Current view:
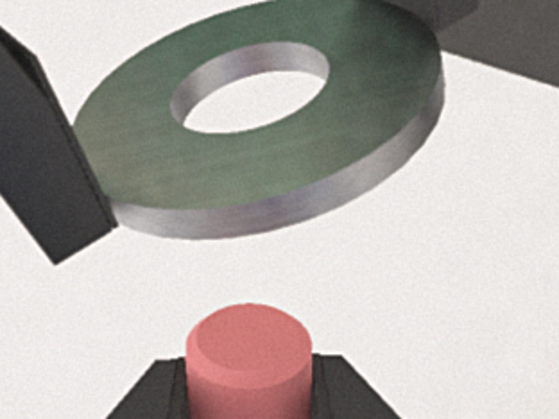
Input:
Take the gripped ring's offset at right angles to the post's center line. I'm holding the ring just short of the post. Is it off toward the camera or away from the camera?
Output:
It's off toward the camera.

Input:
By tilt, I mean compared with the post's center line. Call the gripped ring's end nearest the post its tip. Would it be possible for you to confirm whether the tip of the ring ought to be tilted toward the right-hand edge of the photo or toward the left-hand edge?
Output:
It ought to be tilted toward the left-hand edge.

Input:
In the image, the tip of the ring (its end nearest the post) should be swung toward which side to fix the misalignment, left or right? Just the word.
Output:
left

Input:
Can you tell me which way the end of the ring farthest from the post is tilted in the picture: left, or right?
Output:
Left

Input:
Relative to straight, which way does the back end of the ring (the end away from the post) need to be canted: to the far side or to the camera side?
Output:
Far side

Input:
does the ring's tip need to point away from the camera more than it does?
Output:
no

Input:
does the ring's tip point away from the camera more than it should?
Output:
yes

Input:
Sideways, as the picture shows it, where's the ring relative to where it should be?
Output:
Too far right

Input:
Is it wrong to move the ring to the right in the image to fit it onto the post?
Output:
Yes

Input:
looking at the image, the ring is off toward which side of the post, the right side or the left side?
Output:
the right side
